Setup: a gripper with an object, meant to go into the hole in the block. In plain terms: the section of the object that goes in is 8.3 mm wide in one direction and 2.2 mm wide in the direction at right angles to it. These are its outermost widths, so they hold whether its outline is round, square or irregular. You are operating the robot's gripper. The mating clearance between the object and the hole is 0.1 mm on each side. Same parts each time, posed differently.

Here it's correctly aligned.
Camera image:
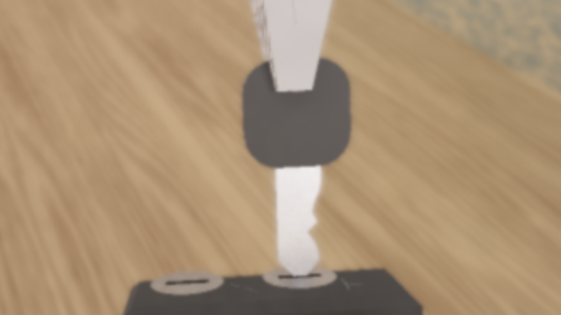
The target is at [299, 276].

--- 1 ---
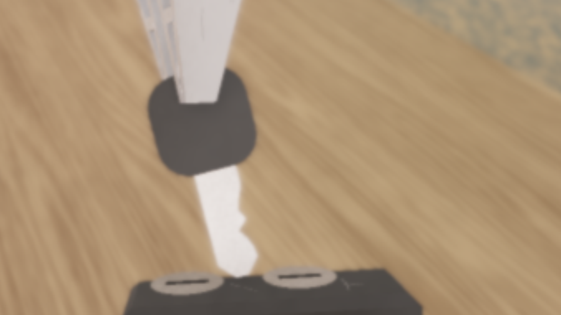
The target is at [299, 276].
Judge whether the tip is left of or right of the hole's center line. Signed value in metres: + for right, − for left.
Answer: -0.0112
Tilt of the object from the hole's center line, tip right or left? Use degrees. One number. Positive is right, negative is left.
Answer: 13
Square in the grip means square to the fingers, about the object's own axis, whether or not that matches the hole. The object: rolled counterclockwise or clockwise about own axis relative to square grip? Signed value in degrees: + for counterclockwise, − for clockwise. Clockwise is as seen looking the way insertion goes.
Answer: -18
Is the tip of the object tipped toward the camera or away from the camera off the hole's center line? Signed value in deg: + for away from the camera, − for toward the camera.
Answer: -10
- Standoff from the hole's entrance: 0.0006 m

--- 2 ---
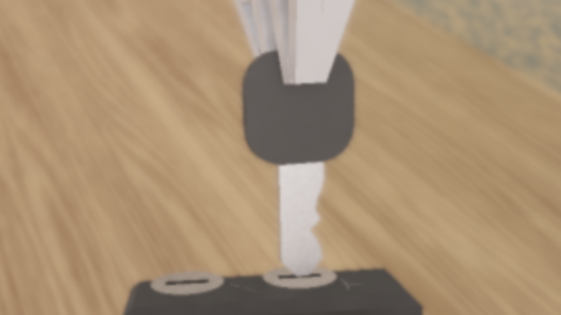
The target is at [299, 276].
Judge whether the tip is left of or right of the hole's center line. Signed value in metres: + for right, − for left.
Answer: 0.0004
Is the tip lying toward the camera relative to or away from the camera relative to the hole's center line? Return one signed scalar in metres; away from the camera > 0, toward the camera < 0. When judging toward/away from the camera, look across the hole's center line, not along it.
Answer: -0.0045
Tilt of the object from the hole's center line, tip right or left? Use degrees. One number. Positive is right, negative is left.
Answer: 0
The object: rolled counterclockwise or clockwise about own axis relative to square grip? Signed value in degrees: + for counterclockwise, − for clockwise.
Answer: -10
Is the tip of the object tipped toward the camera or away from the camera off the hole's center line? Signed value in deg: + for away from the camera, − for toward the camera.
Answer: 2
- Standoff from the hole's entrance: 0.0020 m

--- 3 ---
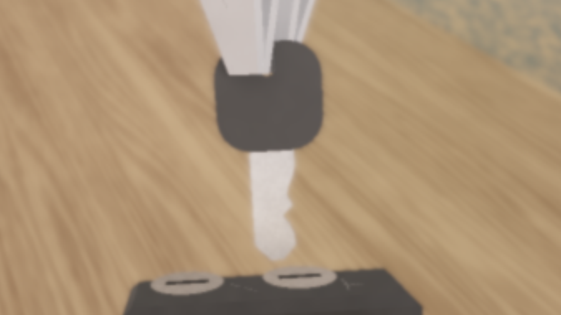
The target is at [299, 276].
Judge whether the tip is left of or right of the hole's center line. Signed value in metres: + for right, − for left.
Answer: -0.0042
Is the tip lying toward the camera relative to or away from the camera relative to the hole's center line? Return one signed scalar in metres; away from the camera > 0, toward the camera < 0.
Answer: 0.0001
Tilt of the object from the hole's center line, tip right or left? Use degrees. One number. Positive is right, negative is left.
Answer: 1
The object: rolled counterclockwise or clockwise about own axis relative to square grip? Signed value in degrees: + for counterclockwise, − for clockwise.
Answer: 24
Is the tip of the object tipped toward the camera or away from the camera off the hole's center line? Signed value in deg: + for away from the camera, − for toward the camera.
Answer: 0
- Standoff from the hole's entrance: 0.0038 m

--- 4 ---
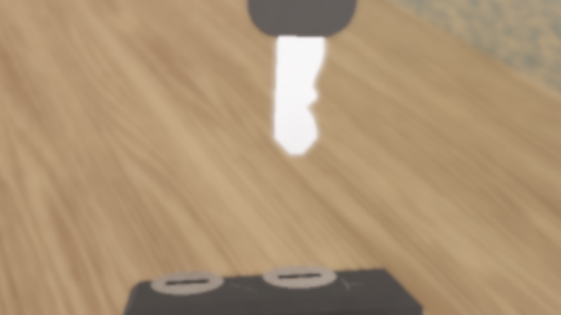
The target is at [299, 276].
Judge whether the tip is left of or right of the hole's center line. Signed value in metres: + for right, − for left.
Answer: -0.0004
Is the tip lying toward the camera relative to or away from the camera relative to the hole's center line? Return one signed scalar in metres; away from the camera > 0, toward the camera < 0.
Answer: 0.0023
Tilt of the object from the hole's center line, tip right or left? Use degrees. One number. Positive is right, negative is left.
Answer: -4
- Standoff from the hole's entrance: 0.0243 m

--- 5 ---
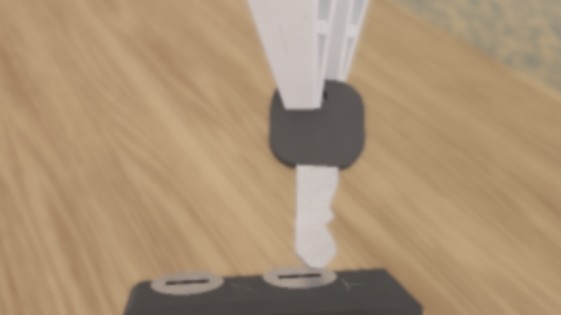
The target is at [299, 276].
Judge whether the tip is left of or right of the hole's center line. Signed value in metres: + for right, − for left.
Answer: 0.0033
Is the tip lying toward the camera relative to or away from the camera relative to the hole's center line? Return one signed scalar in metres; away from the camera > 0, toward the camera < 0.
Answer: 0.0006
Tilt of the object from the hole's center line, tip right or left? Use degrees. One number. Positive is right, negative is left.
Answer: -1
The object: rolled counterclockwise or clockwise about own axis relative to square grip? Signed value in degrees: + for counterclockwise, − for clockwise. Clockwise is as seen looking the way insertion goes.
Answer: 34
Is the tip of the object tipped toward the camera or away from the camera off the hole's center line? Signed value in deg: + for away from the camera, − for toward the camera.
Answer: -30
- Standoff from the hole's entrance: 0.0014 m

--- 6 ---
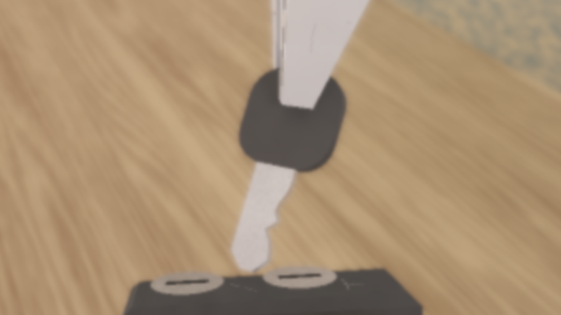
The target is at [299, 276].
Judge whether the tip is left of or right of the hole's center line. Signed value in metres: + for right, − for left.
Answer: -0.0102
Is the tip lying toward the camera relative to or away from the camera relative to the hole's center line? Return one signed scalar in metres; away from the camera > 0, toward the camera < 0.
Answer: -0.0014
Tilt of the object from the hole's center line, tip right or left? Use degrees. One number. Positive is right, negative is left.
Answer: -18
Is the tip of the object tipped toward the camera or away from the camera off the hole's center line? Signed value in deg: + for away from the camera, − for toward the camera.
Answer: -18
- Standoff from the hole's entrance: 0.0019 m

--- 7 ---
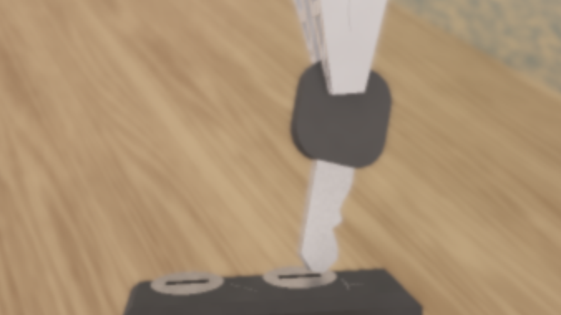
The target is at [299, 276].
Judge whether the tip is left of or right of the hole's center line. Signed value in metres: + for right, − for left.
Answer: 0.0031
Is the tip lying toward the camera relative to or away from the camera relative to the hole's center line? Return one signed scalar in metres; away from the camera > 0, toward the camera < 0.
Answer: -0.0007
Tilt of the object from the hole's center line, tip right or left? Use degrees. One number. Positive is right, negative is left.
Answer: -11
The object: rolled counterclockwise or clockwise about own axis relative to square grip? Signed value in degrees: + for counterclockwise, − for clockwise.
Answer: 16
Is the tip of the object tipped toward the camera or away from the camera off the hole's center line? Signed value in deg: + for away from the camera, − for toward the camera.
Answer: -16
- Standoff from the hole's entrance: 0.0012 m
